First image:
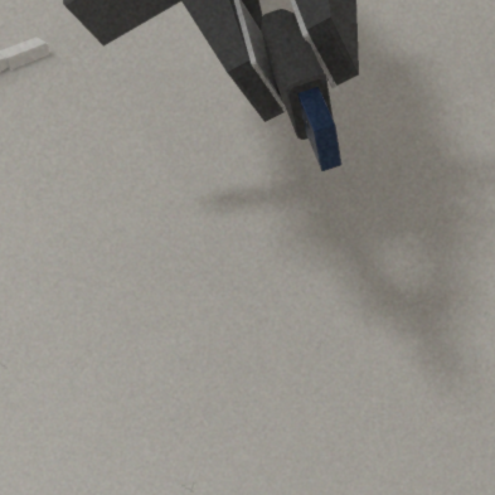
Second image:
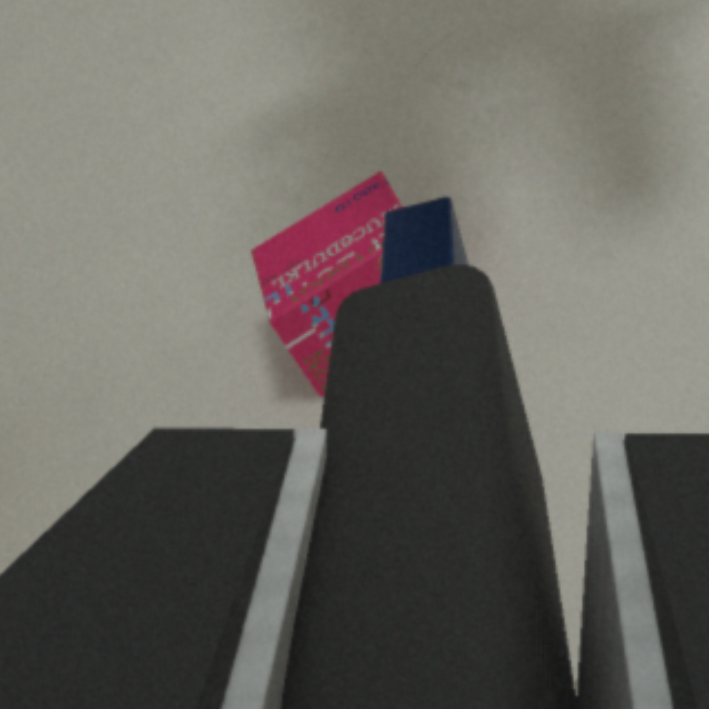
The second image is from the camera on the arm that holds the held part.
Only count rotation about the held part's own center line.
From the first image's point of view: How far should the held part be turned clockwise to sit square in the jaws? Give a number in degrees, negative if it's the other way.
-15

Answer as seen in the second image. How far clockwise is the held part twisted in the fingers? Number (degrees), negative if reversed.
-15

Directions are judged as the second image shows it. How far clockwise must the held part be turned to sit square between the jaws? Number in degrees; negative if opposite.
+15
